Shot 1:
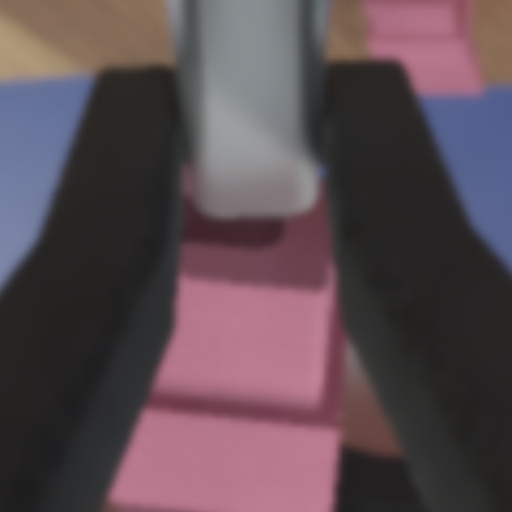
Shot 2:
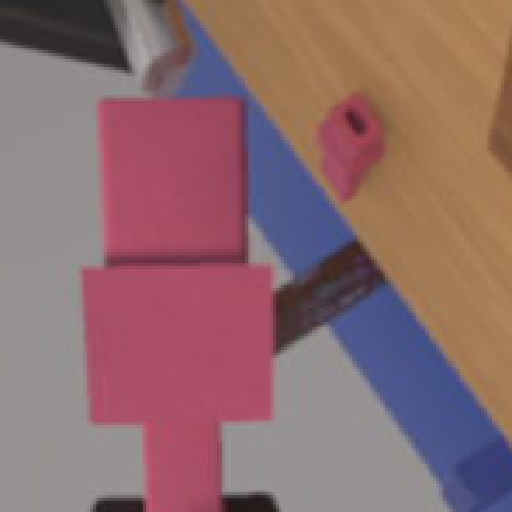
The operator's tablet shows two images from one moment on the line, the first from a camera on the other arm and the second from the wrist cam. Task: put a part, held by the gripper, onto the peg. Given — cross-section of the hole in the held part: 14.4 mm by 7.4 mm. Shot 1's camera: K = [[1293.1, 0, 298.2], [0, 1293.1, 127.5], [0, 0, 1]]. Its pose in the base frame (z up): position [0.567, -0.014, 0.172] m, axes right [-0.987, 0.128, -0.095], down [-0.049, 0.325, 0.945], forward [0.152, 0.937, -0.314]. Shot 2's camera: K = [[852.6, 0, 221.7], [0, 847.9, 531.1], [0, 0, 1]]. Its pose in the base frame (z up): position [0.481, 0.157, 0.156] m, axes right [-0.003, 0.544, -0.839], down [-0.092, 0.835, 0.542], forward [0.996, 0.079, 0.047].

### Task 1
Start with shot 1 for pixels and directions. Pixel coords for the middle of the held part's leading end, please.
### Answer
(221, 221)
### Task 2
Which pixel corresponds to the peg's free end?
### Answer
(254, 195)
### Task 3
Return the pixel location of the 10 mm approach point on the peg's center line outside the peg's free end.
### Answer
(255, 235)
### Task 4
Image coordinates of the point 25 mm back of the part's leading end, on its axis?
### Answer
(222, 370)
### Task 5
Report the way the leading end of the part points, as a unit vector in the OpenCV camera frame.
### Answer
[0.03, -0.76, -0.64]
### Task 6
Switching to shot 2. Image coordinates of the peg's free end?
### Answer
(171, 83)
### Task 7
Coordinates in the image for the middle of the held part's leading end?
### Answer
(172, 126)
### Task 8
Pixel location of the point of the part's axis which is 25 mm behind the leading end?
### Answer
(178, 323)
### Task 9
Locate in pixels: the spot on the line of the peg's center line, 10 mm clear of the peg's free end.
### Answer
(201, 162)
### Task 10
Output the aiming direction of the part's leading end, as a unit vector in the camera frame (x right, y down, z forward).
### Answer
[-0.02, -0.98, -0.18]
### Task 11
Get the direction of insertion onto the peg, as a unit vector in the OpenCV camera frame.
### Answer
[-0.36, -0.91, -0.21]
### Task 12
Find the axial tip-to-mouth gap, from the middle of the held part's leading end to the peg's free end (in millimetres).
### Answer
4.0 mm
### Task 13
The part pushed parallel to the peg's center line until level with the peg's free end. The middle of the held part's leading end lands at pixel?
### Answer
(161, 95)
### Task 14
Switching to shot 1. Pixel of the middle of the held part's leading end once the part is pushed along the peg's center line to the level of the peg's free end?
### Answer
(220, 204)
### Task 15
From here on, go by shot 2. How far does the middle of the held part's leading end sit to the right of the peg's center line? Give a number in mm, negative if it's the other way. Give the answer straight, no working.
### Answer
-1.8
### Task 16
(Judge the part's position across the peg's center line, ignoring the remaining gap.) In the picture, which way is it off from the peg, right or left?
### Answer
left
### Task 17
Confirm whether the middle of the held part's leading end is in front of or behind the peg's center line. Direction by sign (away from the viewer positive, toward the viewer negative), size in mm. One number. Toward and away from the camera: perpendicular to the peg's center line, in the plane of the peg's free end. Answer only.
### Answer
3.3
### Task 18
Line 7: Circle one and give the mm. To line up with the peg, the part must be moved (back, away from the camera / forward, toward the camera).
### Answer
Forward, toward the camera, 3.3 mm
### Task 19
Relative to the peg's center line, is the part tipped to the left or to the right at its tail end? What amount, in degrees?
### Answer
Left, 20°
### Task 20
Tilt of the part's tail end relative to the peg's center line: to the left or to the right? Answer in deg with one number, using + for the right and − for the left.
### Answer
-20
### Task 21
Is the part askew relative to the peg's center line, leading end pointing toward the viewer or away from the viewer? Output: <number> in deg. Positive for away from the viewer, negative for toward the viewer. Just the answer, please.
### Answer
3
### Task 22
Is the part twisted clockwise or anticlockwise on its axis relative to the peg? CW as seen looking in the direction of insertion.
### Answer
Anticlockwise
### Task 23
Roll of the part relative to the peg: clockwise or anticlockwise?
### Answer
Anticlockwise
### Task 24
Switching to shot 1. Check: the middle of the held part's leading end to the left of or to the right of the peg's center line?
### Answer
Left
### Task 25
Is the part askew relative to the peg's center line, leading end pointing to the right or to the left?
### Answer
Right
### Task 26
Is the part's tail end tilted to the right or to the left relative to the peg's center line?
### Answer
Left
